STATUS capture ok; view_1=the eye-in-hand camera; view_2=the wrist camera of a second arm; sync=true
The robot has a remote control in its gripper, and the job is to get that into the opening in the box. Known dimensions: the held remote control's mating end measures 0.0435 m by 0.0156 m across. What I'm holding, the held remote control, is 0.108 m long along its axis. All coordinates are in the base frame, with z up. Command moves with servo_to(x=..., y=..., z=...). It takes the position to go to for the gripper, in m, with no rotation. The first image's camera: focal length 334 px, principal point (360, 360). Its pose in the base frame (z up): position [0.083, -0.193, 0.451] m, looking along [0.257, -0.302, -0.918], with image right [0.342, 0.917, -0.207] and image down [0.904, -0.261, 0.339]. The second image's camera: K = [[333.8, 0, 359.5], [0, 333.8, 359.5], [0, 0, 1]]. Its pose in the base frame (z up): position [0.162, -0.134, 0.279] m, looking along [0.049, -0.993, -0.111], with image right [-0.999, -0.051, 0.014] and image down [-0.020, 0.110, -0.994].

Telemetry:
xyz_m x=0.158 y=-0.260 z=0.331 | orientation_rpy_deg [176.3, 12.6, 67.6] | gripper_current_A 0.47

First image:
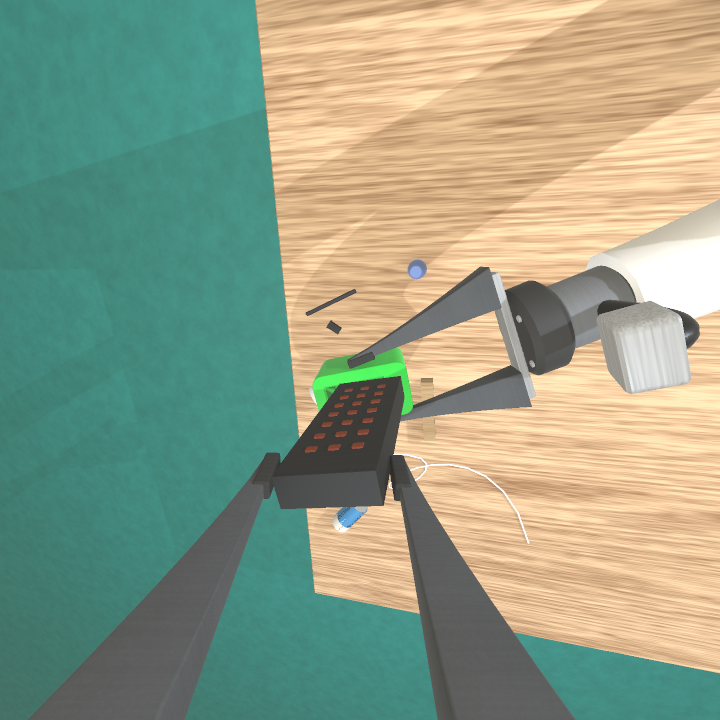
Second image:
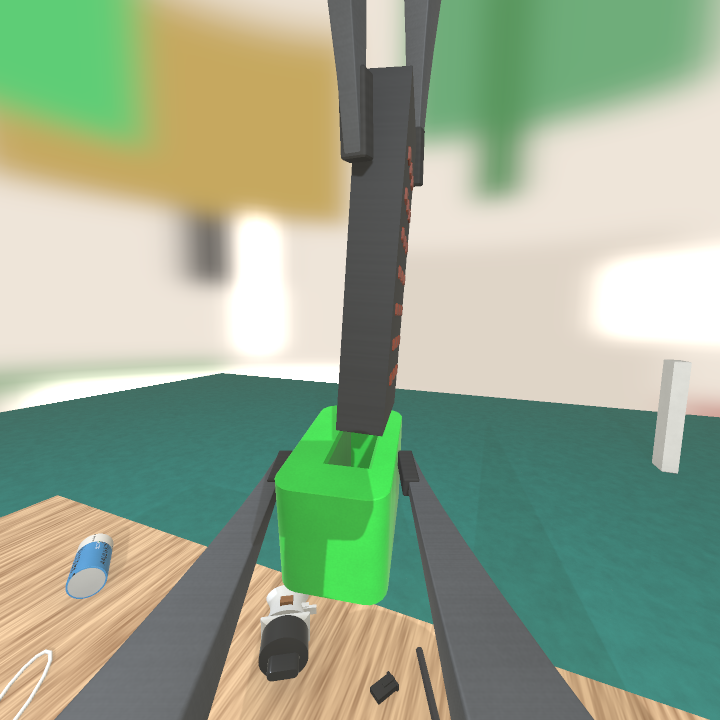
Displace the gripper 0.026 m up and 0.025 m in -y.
servo_to(x=0.158, y=-0.285, z=0.357)

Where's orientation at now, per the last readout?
[176.3, 12.6, 67.6]

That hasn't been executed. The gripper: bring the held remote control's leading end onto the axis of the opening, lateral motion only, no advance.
servo_to(x=0.163, y=-0.275, z=0.333)
